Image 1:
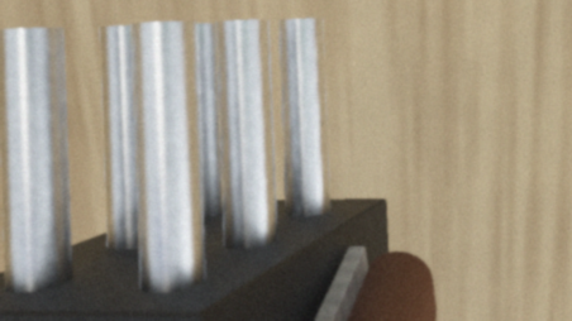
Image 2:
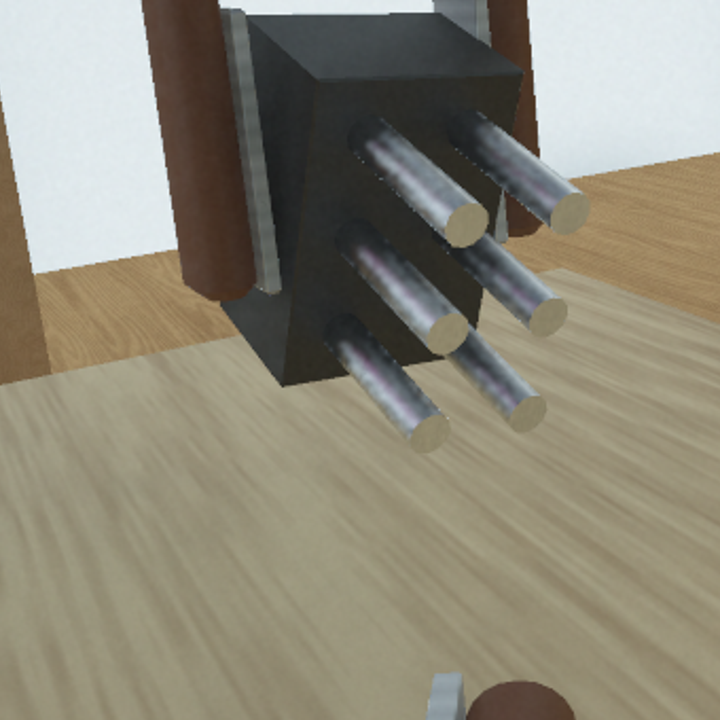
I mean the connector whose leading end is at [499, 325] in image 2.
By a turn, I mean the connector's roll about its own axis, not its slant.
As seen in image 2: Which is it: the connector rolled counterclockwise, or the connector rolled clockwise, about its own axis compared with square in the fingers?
clockwise
